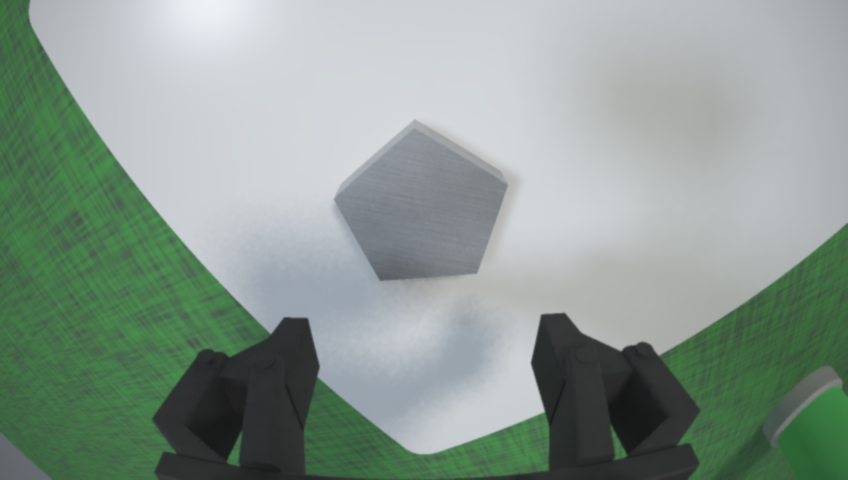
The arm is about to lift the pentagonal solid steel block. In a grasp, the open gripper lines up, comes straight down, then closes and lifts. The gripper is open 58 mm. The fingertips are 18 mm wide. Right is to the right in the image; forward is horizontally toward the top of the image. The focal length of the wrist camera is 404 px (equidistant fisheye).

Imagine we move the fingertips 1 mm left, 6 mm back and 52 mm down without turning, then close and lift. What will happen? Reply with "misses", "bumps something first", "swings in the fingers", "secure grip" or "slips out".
secure grip

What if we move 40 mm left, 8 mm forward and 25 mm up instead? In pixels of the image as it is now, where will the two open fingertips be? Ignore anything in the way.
[135, 379] and [371, 403]

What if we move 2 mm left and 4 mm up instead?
[303, 353] and [530, 351]

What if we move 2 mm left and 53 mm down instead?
[339, 243] and [495, 241]

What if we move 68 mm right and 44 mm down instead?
[533, 256] and [668, 252]

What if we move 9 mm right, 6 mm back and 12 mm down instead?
[356, 330] and [551, 325]

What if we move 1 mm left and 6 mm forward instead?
[306, 327] and [535, 323]
